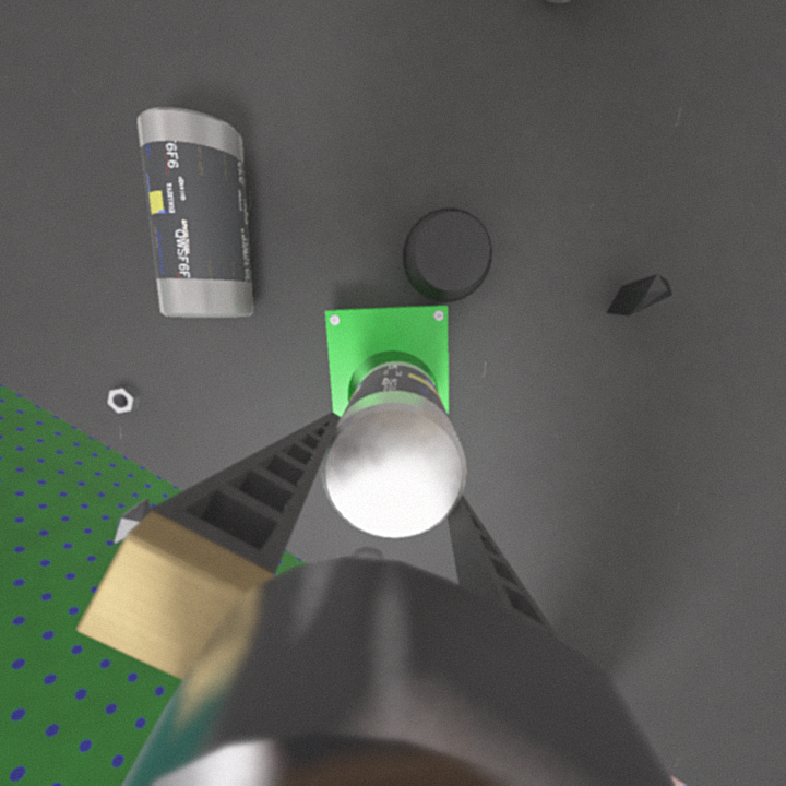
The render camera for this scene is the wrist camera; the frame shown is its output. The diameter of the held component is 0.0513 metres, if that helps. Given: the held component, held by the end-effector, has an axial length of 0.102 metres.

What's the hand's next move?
It's lined up and straight, so push it straight in.
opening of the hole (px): [392, 395]
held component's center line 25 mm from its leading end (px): [396, 414]
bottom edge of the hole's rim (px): [392, 438]
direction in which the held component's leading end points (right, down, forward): [0.02, -0.22, 0.97]
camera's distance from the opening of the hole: 24.3 cm
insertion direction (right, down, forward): [0.00, -0.24, 0.97]
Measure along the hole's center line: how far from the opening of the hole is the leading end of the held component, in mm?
Hard to tell when looking along the axis: about 0 to 22 mm. A side view would help.
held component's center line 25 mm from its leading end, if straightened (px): [397, 414]
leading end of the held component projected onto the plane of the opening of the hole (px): [396, 397]
